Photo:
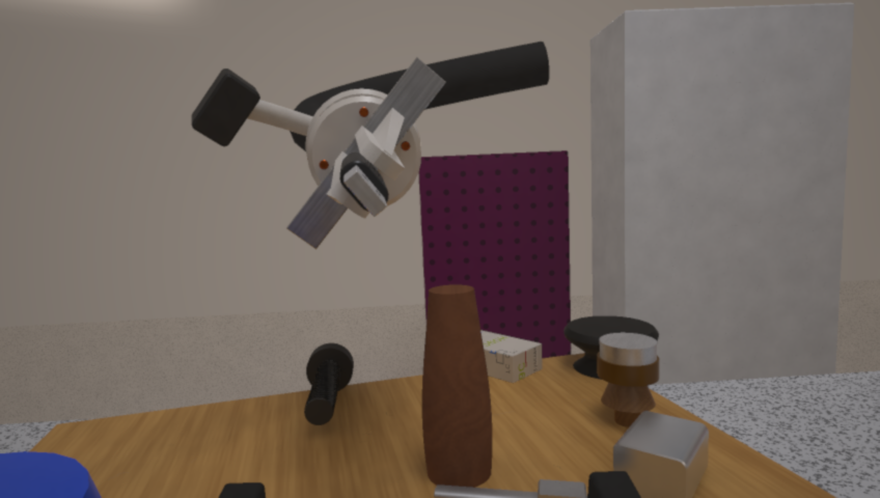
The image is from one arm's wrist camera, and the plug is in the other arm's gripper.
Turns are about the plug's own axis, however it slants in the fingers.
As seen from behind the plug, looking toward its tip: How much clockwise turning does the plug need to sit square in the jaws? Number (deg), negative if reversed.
12
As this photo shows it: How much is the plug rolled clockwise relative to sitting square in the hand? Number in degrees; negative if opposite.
12
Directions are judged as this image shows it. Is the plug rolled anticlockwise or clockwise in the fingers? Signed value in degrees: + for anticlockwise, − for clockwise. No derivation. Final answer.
-12
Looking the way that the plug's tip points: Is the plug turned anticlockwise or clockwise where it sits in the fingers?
anticlockwise
